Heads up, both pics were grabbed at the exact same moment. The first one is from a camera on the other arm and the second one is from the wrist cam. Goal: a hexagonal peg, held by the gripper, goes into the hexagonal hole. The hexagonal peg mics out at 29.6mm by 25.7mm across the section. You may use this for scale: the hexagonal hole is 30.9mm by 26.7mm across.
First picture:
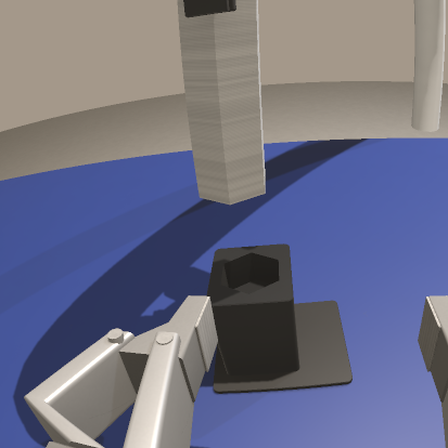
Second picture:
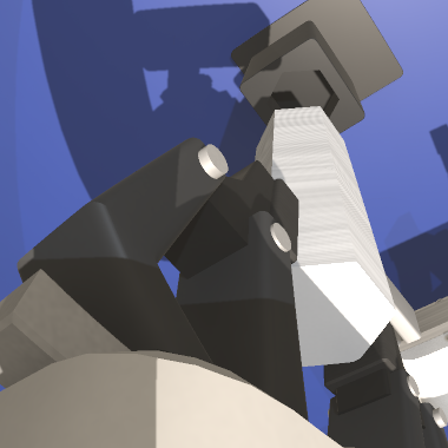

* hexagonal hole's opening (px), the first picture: (250, 271)
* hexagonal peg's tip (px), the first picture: (233, 186)
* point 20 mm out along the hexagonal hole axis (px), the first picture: (244, 236)
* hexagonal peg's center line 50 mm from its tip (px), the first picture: (222, 62)
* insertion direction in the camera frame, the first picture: [0.02, 0.82, 0.57]
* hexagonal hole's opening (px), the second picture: (303, 101)
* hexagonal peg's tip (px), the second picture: (300, 144)
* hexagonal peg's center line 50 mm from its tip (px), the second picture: (307, 223)
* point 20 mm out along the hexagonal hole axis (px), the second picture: (303, 117)
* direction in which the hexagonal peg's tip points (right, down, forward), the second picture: [-0.09, -0.47, 0.88]
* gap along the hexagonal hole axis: 44 mm
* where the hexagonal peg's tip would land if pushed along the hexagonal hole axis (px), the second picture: (299, 103)
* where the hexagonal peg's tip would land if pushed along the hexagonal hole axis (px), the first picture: (246, 272)
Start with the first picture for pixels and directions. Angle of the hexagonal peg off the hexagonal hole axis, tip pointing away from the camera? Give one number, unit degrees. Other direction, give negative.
0.8
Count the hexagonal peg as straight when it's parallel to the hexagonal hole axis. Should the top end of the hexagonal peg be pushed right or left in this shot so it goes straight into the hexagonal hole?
Left.
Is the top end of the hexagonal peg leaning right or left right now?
Right
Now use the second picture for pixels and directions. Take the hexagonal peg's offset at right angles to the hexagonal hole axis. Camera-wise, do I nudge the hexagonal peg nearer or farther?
nearer
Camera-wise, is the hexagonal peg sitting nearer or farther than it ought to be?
farther
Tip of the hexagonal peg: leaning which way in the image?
Left
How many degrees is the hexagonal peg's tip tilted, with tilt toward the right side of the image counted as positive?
-1.8°
